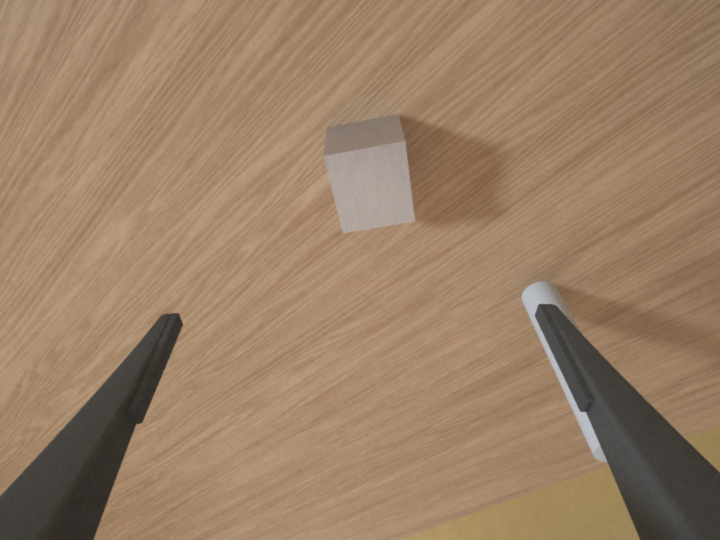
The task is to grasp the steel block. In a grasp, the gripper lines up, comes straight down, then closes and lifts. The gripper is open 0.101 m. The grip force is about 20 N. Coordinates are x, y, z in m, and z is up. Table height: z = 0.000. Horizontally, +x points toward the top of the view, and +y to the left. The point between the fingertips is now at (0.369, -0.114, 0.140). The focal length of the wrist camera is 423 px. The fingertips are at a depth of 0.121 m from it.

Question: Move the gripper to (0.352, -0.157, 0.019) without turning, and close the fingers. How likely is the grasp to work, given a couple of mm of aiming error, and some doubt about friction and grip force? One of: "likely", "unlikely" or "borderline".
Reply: unlikely

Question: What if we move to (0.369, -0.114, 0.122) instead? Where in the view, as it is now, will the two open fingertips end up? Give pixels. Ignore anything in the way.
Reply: (199, 277) and (516, 269)

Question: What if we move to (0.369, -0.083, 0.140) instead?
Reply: (68, 319) and (424, 310)
